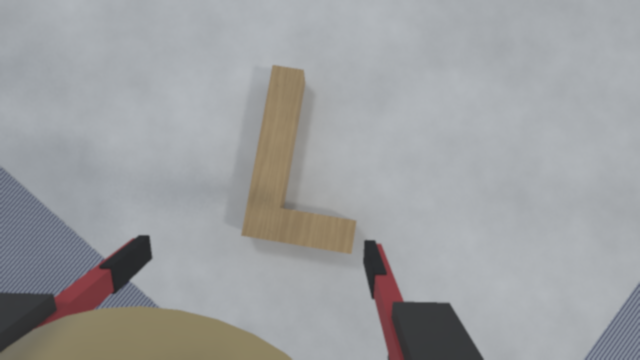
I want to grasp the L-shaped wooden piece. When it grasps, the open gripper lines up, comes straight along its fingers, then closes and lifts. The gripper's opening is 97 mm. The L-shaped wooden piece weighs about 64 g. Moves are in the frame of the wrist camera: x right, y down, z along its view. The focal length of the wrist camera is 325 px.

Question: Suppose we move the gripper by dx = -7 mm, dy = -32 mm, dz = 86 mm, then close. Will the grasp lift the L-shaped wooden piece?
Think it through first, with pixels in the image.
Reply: Open fingertips: (203, 178) and (337, 181)
Their height above the table: 21 mm
Way in: clear.
The fingers overlap it by 6 mm from their tips.
Width at the pads: 24 mm
Once gripped, the pads press on it about 5° from head-on.
Weight: about 64 g
Center of mass: (287, 176)
The pads can hold that.
Answer: Yes

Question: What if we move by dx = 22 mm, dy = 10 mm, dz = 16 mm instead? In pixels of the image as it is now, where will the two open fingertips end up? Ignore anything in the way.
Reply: (212, 260) and (403, 264)

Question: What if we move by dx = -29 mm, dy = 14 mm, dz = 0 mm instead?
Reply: (89, 276) and (300, 281)

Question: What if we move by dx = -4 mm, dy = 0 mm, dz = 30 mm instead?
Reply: (171, 235) and (348, 239)

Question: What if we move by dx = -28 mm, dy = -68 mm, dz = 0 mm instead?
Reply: (91, 97) and (302, 102)
